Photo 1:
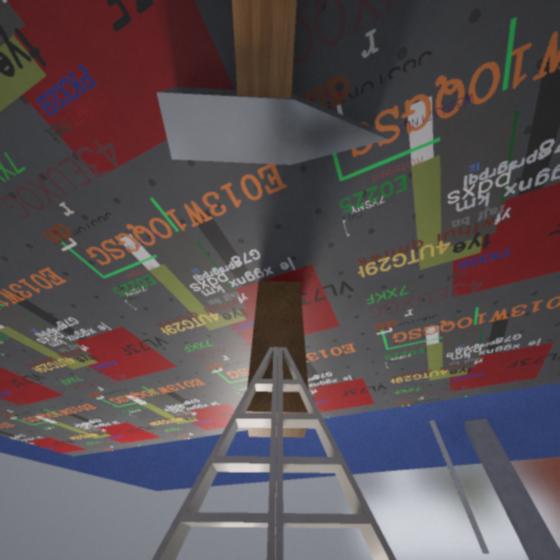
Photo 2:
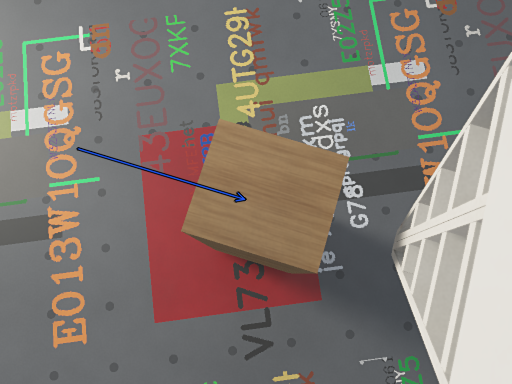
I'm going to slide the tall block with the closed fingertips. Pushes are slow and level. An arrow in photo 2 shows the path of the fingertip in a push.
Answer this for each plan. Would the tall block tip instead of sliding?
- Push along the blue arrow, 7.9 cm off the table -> Yes.
